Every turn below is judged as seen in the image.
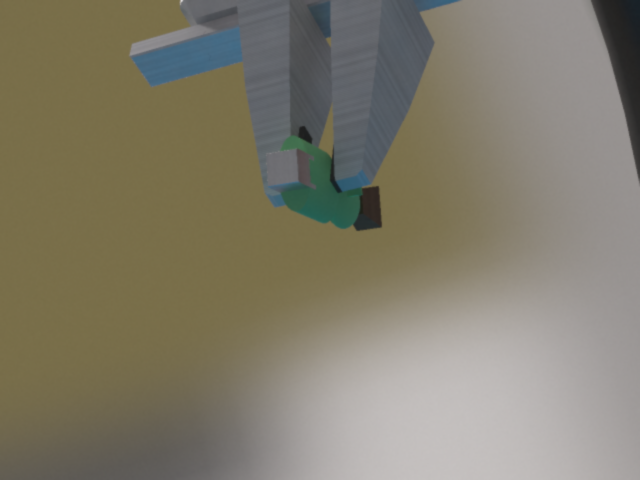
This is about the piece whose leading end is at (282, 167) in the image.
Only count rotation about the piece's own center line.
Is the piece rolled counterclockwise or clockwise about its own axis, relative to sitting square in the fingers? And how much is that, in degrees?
Clockwise, 4 degrees
